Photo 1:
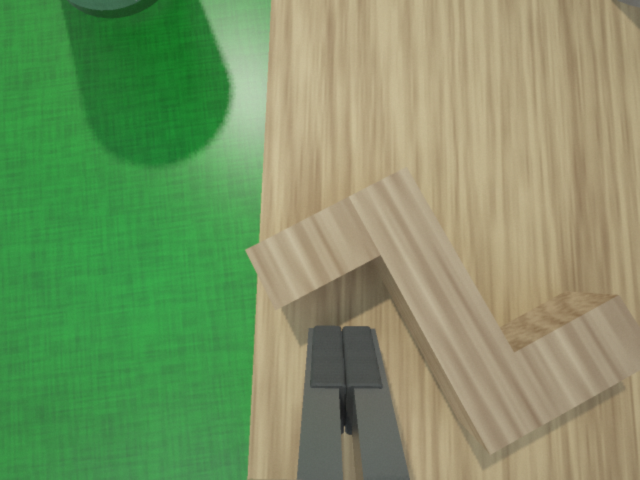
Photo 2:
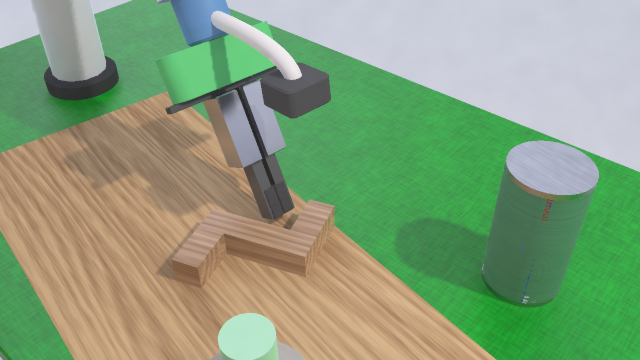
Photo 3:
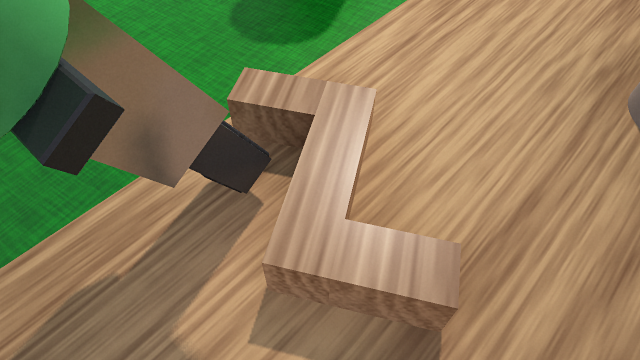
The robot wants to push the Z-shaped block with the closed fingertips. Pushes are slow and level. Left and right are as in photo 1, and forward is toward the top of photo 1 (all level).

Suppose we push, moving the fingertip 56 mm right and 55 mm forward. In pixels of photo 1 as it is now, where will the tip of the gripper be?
(473, 213)

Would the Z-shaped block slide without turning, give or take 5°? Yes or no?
No
